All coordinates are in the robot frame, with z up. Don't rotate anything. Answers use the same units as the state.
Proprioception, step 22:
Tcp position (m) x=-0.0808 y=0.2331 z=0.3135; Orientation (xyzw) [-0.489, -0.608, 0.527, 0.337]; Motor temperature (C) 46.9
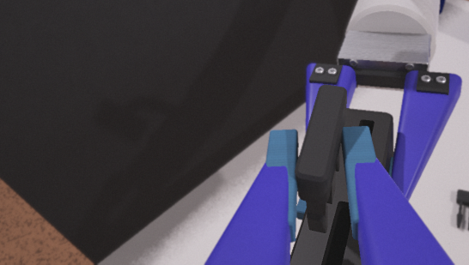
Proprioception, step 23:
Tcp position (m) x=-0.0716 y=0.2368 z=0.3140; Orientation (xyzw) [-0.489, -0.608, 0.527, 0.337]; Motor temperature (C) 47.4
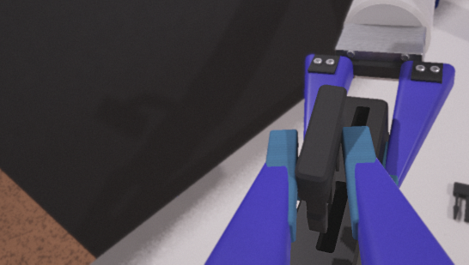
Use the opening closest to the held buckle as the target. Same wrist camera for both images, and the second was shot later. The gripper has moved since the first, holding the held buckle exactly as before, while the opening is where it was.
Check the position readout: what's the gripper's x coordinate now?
-0.0716 m

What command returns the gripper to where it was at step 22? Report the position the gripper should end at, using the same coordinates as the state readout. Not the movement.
x=-0.0808 y=0.2331 z=0.3135

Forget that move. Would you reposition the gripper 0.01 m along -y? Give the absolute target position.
x=-0.0716 y=0.2268 z=0.3140
